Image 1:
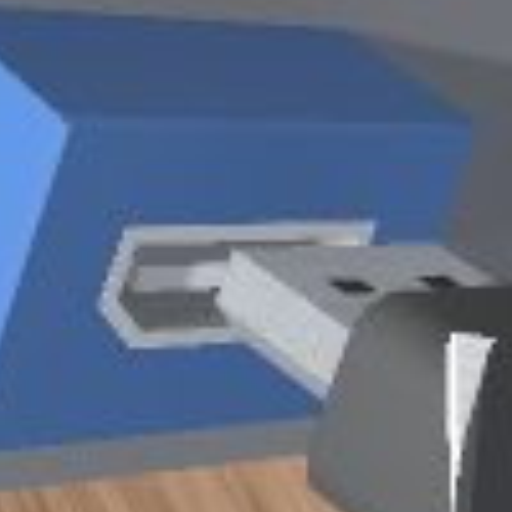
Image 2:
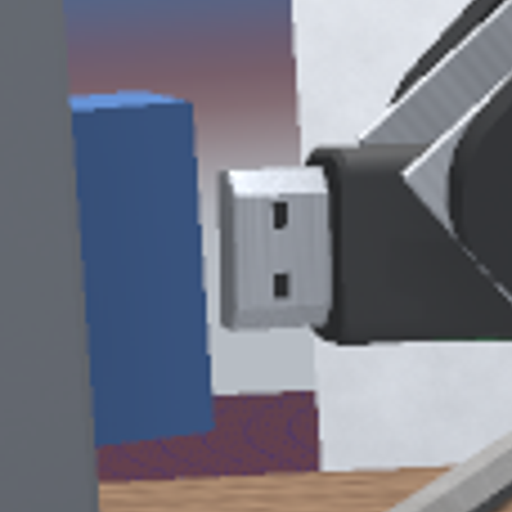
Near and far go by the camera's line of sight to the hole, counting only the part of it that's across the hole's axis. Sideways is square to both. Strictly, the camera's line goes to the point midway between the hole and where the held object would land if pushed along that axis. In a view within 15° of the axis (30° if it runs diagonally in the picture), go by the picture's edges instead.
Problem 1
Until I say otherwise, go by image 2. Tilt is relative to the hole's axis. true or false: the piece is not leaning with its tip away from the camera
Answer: true
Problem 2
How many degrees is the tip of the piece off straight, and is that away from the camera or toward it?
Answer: 3°, toward the camera
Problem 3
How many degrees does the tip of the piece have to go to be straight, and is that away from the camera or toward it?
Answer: 3°, away from the camera
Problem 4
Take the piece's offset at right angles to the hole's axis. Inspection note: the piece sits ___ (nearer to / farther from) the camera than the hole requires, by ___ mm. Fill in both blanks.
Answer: Farther from, 2.7 mm
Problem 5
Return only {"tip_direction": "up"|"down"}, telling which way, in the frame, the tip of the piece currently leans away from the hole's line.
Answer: {"tip_direction": "up"}
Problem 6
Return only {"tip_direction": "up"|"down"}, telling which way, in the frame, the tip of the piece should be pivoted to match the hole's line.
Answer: {"tip_direction": "down"}
